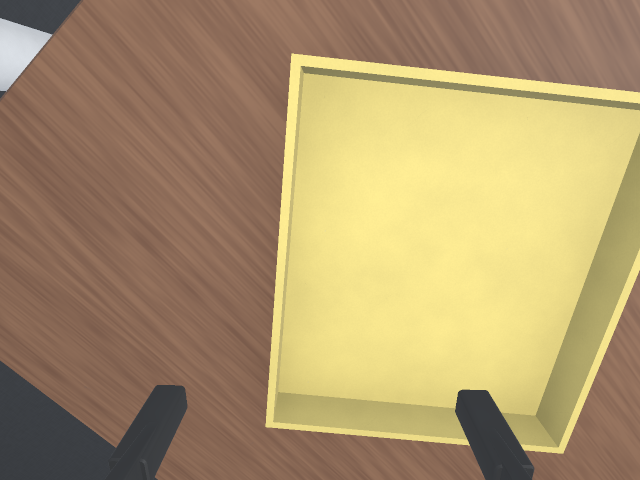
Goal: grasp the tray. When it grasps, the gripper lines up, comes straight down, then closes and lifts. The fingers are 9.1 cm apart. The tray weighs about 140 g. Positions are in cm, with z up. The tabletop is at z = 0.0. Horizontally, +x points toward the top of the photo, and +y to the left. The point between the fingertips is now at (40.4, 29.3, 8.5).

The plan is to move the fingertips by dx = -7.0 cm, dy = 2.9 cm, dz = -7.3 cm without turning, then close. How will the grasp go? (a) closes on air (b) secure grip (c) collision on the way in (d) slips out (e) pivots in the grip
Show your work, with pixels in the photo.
Open fingertips: (196, 402) and (350, 404)
Their height above the table: 1.2 cm
Way in: a finger hits the tray at (352, 429).
Answer: c
